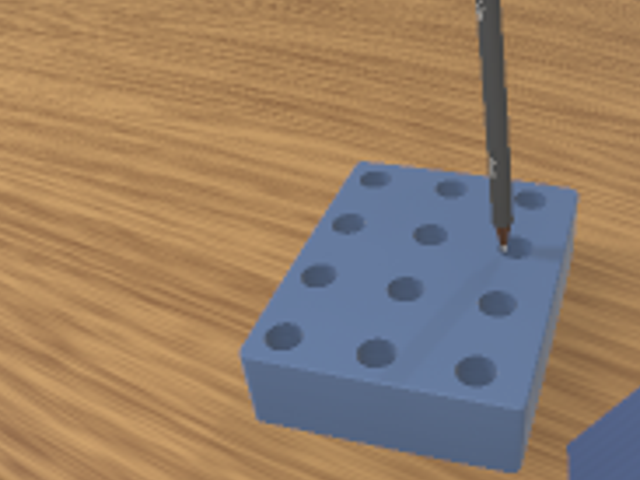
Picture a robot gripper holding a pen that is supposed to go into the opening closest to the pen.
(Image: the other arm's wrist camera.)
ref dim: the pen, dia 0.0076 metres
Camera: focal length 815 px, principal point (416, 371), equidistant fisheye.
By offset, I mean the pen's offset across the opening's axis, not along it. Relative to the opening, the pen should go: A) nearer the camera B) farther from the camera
B
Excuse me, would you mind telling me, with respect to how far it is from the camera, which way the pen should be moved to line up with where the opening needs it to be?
Farther from the camera
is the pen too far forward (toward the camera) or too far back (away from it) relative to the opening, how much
too far forward, 3 mm
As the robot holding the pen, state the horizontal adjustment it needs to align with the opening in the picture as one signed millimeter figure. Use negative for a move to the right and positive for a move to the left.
-4 mm
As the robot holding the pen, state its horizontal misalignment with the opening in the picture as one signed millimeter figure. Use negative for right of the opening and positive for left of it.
+4 mm
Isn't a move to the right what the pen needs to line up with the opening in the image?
Yes
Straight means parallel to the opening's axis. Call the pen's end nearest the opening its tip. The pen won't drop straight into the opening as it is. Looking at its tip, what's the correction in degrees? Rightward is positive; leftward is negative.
-5°
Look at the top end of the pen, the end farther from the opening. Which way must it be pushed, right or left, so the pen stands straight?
Right
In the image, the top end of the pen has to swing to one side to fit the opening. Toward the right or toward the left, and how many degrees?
Toward the right, 5°
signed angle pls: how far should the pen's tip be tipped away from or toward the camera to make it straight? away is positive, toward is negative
+5°
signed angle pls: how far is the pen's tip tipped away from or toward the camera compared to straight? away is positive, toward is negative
-5°
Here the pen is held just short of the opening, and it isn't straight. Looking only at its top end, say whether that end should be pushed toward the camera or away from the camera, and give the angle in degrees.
Toward the camera, 5°
